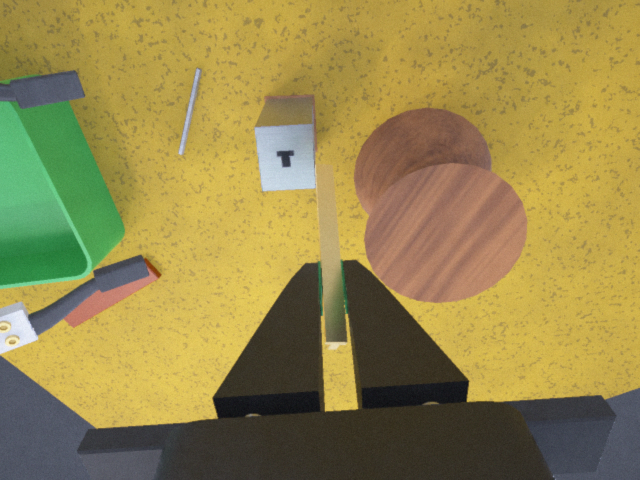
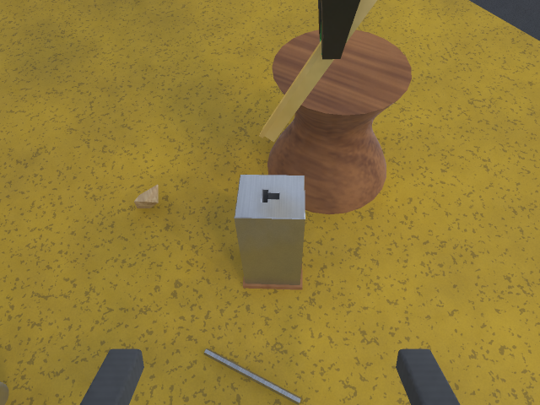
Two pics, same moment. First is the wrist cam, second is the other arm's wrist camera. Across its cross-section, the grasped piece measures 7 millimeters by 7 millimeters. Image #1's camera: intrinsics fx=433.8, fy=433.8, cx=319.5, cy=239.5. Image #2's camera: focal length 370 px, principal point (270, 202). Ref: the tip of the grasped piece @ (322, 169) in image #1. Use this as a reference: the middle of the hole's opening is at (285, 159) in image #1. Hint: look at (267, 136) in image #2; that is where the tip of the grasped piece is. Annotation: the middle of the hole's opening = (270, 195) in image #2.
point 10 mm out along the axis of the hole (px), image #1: (284, 166)
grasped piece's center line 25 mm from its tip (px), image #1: (325, 220)
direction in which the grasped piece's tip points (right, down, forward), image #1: [-0.05, -0.85, 0.52]
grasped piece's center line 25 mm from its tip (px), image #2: (298, 92)
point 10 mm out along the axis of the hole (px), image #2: (270, 180)
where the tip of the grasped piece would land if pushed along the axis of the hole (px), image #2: (268, 169)
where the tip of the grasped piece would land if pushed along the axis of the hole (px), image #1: (321, 153)
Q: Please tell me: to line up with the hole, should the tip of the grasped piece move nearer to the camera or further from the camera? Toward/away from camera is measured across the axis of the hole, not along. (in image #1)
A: further
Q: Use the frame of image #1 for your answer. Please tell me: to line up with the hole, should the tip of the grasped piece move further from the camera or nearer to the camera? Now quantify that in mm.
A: 3.4 mm further
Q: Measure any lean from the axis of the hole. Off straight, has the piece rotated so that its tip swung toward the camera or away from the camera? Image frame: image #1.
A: Toward the camera
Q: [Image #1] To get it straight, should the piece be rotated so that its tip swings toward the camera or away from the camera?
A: Away from the camera
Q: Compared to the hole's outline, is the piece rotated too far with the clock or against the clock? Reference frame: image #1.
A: with
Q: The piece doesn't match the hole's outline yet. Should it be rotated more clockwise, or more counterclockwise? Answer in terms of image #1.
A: It should be rotated more counterclockwise.
